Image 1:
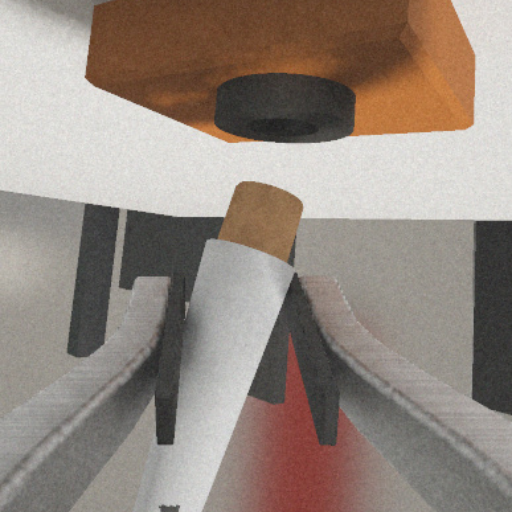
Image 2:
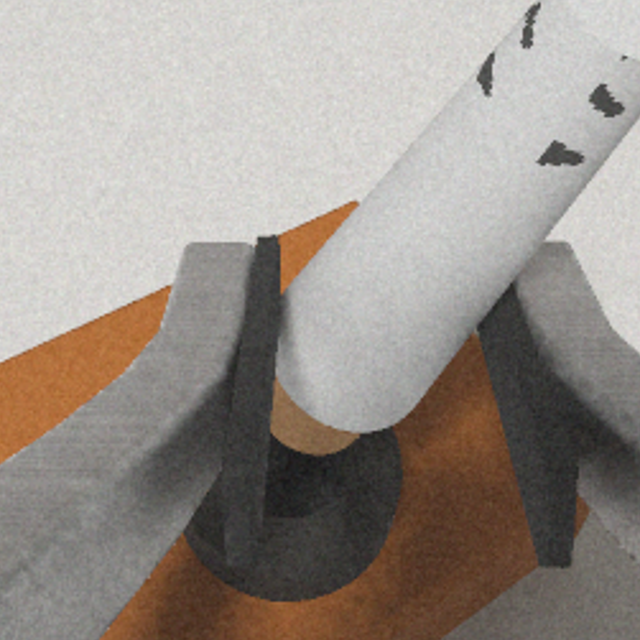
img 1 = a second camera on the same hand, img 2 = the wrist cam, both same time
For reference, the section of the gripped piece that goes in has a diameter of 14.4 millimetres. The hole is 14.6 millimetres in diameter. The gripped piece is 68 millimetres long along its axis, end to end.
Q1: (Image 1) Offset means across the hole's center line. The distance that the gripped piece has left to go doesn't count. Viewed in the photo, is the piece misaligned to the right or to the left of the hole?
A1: Left

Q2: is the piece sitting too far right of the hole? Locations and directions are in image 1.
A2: no

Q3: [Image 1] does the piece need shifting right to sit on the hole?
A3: yes

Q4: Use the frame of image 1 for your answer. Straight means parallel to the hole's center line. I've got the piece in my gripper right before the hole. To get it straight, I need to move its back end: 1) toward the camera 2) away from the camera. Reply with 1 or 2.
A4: 2

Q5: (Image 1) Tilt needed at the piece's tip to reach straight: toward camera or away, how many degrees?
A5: Toward, 10.1°

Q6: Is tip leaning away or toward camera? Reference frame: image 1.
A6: away

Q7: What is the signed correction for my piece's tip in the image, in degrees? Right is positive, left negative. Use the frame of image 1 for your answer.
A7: -12.9°

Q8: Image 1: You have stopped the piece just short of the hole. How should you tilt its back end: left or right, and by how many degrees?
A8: Right, 12.9°
